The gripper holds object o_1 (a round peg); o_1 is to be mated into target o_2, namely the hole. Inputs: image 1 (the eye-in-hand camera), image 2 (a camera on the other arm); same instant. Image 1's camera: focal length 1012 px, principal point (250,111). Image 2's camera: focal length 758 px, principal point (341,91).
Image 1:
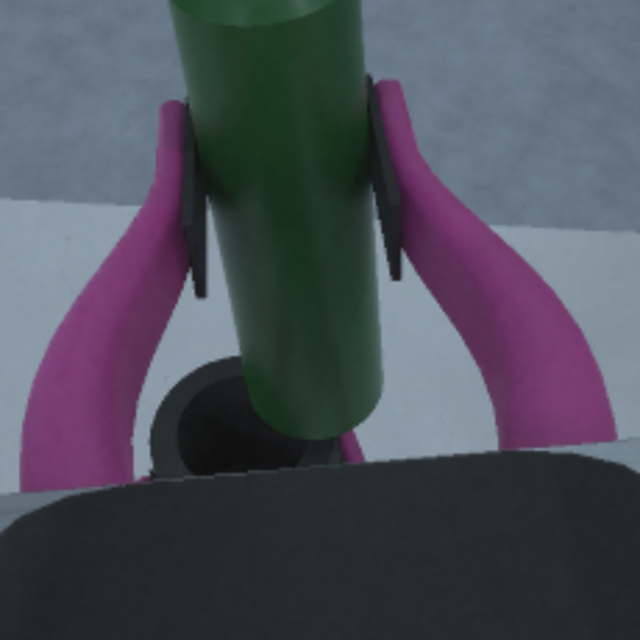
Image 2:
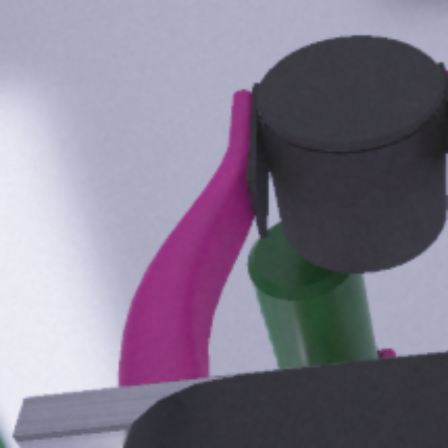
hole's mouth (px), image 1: (242,430)
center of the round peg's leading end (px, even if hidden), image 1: (315,384)
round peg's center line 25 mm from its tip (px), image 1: (304,297)
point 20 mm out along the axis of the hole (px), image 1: (232,365)
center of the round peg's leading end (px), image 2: (301,249)
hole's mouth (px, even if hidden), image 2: (363,209)
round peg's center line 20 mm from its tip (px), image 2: (315,307)
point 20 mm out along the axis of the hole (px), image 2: (370,271)
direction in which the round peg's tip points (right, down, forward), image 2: [-0.13, -0.80, -0.58]
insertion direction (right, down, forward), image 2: [-0.10, -0.80, -0.59]
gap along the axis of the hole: 9.0 mm
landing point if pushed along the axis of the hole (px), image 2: (295,220)
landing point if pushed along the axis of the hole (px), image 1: (318,413)

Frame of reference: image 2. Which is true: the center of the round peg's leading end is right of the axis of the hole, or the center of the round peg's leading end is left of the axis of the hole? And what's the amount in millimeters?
14.6 mm left

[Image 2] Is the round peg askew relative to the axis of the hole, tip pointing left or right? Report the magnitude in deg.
2.1° left

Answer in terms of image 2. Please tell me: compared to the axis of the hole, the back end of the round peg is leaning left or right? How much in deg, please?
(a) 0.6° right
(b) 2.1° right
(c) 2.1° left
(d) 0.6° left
b

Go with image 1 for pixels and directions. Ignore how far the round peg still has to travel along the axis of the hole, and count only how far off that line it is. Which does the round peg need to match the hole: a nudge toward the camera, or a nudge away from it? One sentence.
It needs a nudge toward the camera.
